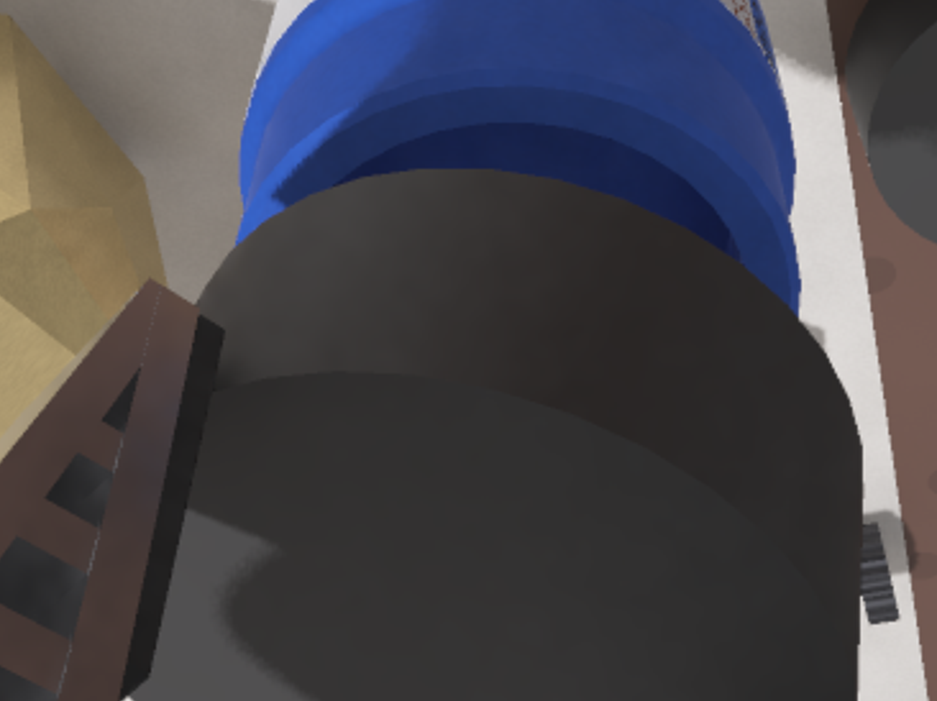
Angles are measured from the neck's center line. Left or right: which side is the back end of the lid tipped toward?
Left
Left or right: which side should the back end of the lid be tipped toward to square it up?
Right
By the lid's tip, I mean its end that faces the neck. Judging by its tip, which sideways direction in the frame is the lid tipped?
Right
